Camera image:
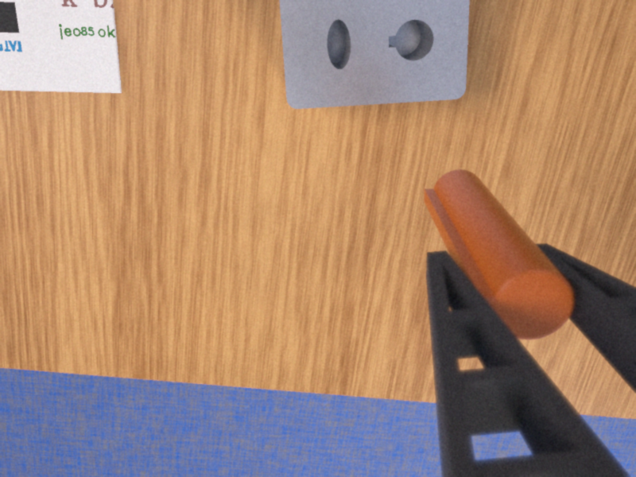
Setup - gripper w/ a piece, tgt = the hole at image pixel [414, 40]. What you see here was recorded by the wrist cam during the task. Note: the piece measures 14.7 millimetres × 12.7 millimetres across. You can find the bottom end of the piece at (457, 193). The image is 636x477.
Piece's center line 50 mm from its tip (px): (517, 281)
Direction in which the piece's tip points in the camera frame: [0.01, -0.37, 0.93]
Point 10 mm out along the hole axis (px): (420, 42)
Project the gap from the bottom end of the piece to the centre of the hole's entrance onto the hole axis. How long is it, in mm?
Can't tell exactly when looking along the axis: probably 46 to 68 mm. A look from the side would help.
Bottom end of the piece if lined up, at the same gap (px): (469, 58)
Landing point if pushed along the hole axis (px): (408, 137)
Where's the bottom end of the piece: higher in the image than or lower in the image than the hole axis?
Lower
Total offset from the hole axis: 32.6 mm
